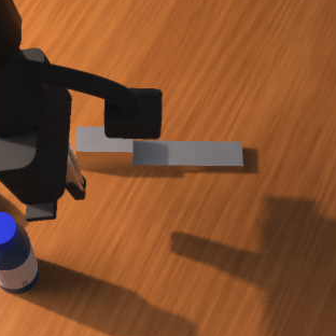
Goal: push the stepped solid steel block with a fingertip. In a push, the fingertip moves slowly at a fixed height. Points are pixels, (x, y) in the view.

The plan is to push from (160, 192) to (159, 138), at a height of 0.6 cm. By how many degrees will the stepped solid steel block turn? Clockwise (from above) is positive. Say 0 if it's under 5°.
-35
